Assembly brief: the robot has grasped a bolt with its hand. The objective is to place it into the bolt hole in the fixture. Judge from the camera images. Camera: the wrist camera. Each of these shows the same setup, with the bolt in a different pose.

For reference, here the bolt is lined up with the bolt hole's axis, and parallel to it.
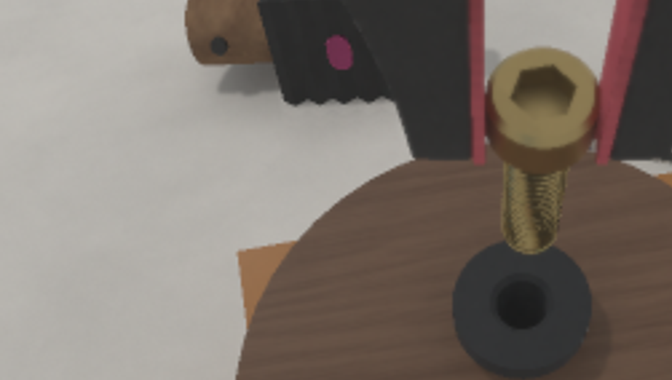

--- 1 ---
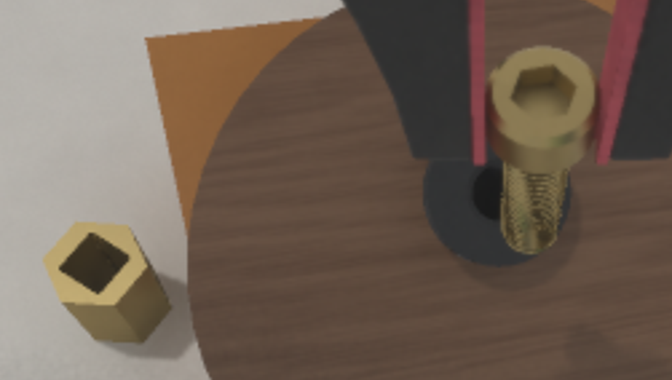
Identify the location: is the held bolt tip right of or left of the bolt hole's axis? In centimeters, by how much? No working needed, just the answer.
0.0 cm

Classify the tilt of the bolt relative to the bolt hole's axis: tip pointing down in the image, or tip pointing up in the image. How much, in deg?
Down, 27 deg
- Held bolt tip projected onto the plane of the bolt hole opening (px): (498, 226)

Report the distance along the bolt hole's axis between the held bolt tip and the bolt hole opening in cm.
Can't tell exactly when looking along the axis: about 1.6 to 3.1 cm. A side view would help.

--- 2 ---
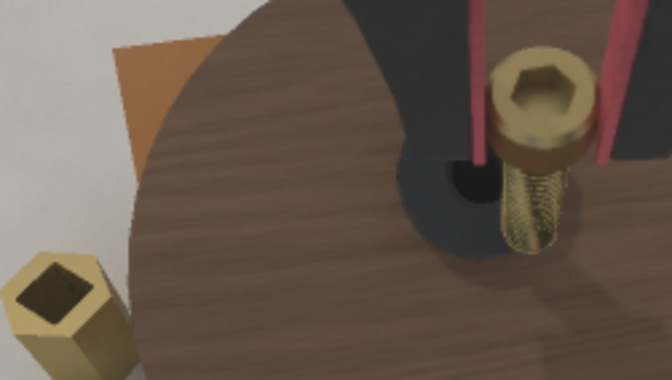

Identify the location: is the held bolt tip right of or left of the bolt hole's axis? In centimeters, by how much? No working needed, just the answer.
Right, 0.6 cm

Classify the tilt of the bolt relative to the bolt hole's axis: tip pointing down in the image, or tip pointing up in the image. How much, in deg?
Down, 17 deg
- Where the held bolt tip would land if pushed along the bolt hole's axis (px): (527, 231)

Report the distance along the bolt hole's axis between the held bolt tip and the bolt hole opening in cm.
Can't tell exactly when looking along the axis: about 0 to 1.1 cm. A side view would help.

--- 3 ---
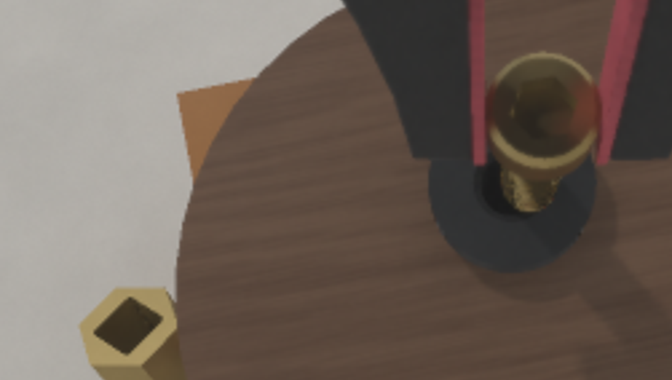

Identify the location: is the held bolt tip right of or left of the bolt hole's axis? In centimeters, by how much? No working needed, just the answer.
Right, 0.2 cm

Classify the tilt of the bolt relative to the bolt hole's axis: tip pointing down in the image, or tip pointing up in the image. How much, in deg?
0 deg
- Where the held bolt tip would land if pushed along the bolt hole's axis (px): (529, 185)

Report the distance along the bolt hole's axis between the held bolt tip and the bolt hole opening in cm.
Can't tell exactly when looking along the axis: about 0 to 0.9 cm. A side view would help.

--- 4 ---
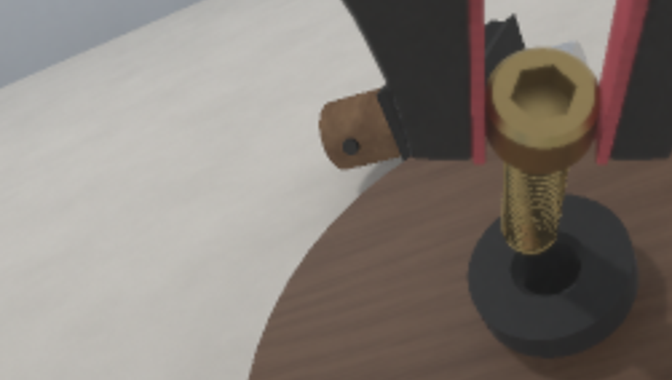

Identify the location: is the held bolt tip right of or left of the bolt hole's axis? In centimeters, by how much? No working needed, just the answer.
0.0 cm

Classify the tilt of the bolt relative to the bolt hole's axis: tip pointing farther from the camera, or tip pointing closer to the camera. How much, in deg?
Farther, 14 deg
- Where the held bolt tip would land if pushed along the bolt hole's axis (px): (535, 242)
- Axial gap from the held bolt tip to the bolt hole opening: 0.3 cm

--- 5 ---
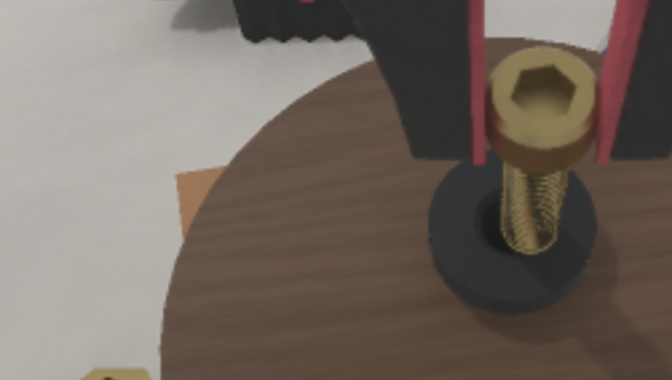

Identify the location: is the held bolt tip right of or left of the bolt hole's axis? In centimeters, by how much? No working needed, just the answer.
Right, 0.3 cm

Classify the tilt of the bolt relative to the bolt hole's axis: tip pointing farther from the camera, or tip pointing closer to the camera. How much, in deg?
0 deg
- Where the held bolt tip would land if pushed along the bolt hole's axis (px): (529, 230)
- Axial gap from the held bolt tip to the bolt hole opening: 0.0 cm

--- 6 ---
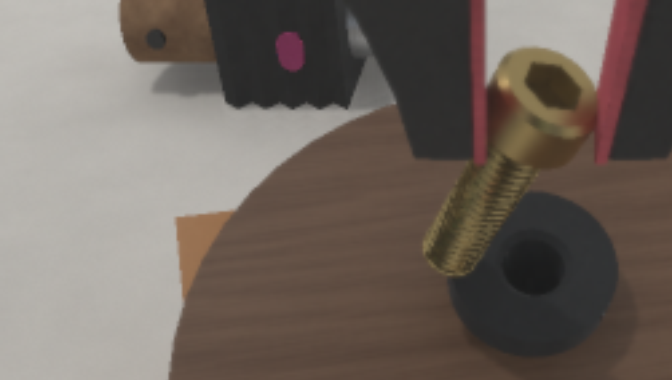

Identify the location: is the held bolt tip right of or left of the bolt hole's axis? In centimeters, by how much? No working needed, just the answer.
Left, 1.2 cm

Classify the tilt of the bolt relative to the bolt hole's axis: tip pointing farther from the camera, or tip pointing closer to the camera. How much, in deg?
Closer, 9 deg
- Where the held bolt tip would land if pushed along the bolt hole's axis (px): (447, 262)
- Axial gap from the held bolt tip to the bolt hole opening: 0.2 cm
